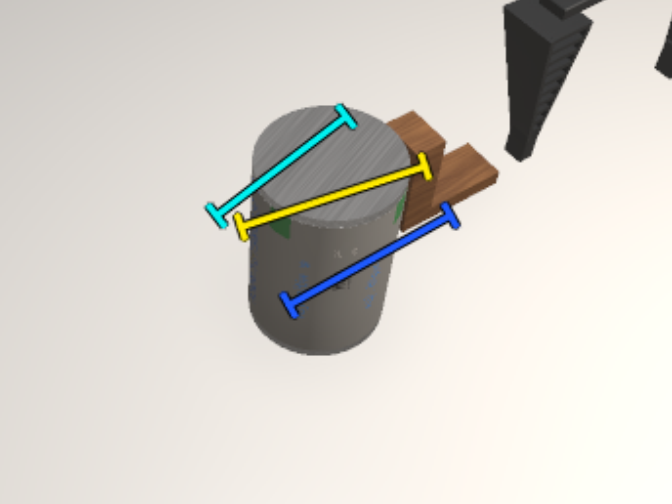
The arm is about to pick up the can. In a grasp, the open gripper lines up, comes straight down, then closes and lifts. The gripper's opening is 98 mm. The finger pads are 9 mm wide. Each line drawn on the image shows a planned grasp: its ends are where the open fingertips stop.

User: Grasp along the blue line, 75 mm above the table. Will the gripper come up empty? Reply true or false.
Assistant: true
